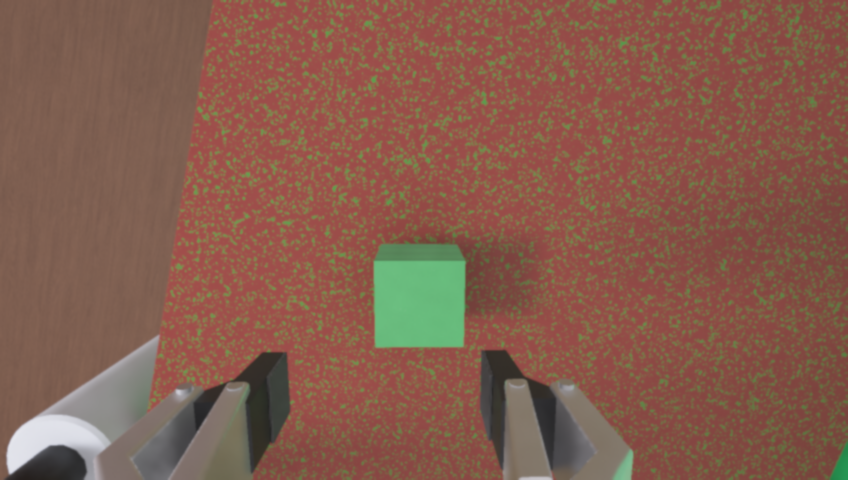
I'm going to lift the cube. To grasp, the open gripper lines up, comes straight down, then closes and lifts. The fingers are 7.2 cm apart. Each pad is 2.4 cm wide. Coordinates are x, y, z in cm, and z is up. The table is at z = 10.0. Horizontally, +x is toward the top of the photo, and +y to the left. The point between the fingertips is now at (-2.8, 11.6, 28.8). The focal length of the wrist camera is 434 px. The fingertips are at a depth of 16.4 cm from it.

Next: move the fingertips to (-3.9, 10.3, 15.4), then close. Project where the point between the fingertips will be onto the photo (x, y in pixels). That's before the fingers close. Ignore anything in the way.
(418, 299)

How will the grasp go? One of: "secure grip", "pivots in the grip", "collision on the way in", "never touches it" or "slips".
secure grip
